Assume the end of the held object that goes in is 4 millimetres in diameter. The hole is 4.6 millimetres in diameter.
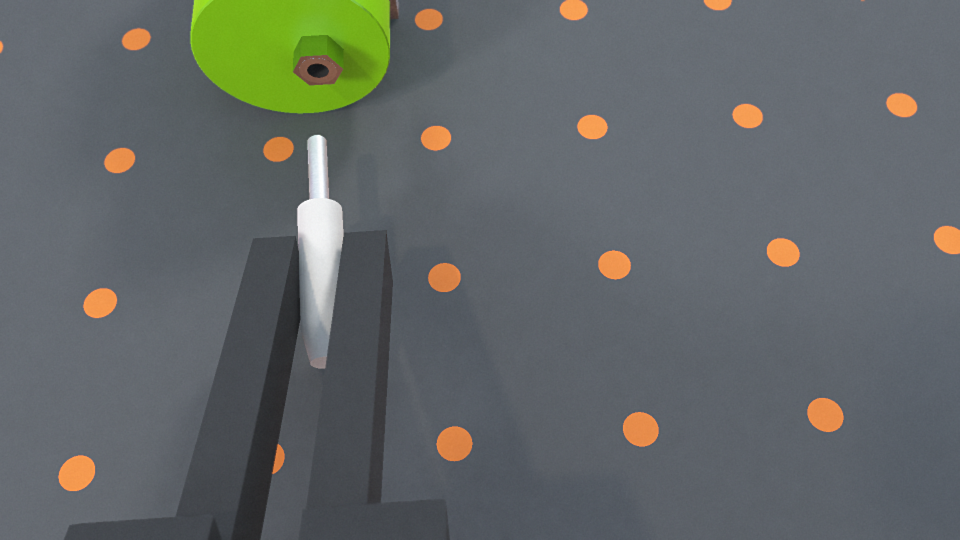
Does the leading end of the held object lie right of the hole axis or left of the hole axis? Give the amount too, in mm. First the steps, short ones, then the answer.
Tip at (316, 138), hole at (318, 70)
Gap along the axis ≈ 14.4 mm
Pushed straight in, it lands at (318, 85)
Its miss has a component of 0.9 px right
Scale that way ≈ 4.67 px/mm
Offset = 0.9 / 4.67 = 0.2 mm
Answer: Right, 0.2 mm
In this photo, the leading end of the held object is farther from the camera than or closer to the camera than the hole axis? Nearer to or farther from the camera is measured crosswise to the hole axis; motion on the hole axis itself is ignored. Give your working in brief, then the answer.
Tip at (316, 138), hole at (318, 70)
Gap along the axis ≈ 14.4 mm
Pushed straight in, it lands at (318, 85)
Its miss has a component of 15.2 px farther from the camera
Scale that way ≈ 2.99 px/mm
Offset = 15.2 / 2.99 = 5.1 mm
Answer: Farther
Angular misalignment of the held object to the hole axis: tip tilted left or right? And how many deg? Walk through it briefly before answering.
Tip at (316, 138)
30 mm back along its center line: (321, 261)
If it were straight, that would be at (313, 262)
The difference has a component of 8.6 px right
At about 5.14 px/mm, that's 8.6 / 5.14 = 1.7 mm
Its rear end leans asin(1.7 / 30) = 3° that way, so its tip points left
Answer: Left, 3°
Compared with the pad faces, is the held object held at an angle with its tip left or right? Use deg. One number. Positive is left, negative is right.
3
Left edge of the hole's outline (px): (307, 69)
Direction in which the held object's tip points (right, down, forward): [-0.12, -0.88, 0.46]
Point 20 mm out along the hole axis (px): (315, 146)
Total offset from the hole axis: 5.1 mm
